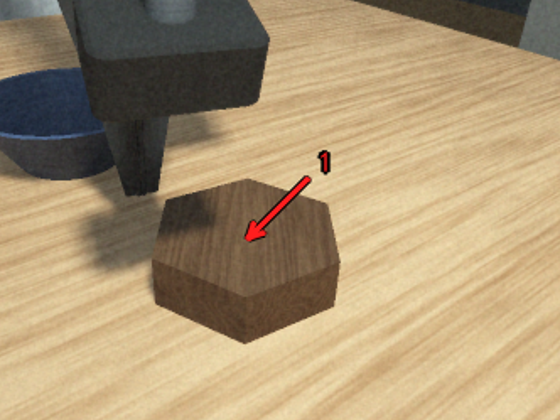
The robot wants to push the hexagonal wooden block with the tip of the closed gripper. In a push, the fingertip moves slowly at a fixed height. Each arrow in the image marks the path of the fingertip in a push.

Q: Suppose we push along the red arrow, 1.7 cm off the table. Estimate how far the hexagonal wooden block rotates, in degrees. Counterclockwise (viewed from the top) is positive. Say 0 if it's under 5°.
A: 0
